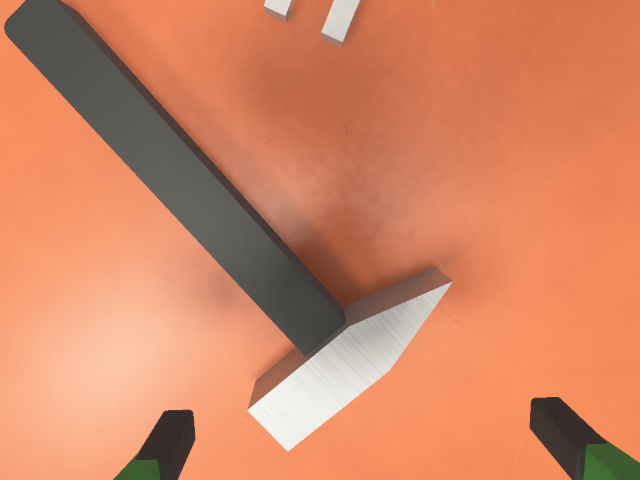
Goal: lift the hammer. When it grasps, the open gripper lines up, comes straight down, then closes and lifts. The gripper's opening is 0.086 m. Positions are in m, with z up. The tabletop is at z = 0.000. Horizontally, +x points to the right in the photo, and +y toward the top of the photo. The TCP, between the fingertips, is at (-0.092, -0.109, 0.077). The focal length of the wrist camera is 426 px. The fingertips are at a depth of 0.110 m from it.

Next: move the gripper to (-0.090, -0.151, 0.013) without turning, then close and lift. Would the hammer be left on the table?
Yes.

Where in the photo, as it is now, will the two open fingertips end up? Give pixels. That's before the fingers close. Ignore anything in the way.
(248, 424) and (451, 417)

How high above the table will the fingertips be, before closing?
0.013 m
